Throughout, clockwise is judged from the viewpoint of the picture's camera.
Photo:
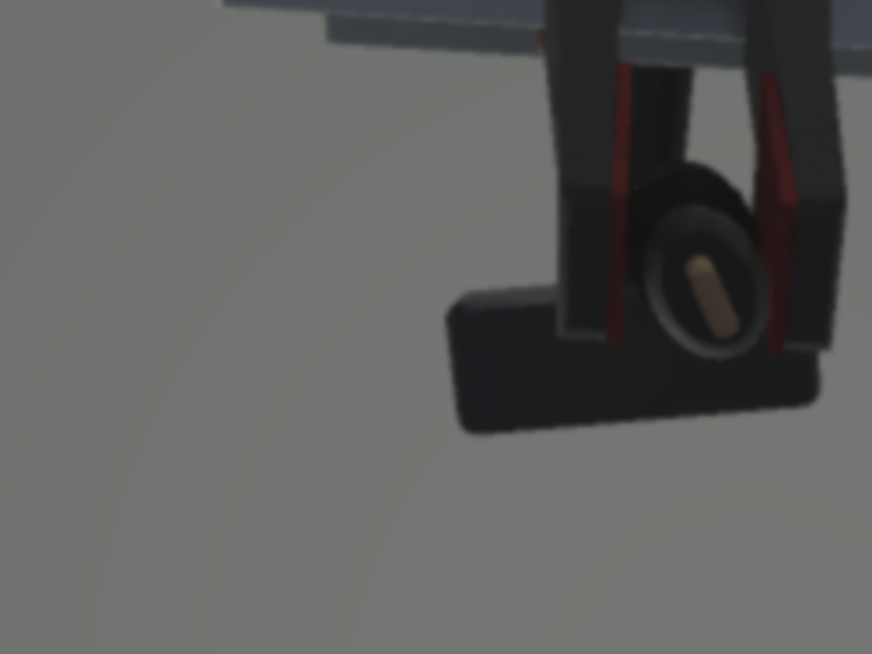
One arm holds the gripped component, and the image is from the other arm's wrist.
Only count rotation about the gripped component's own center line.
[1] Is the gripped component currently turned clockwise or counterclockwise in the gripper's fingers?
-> counterclockwise
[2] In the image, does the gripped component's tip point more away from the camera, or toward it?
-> toward
